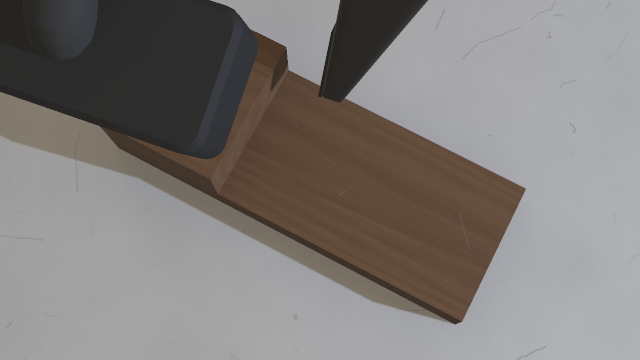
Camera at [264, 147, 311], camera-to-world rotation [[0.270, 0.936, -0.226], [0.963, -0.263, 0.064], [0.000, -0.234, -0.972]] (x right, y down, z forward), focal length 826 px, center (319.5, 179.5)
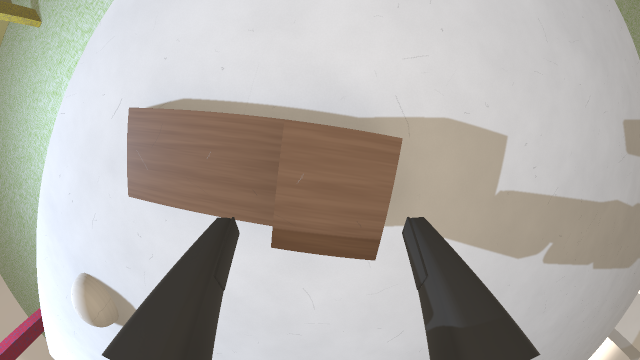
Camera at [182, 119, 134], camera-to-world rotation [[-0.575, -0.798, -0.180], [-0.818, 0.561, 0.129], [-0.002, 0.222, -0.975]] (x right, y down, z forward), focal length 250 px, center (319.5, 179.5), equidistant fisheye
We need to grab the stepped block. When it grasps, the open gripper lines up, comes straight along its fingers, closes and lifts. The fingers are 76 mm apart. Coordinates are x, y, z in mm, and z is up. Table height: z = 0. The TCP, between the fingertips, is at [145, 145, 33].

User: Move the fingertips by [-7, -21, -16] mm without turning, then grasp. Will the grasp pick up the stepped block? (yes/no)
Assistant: no
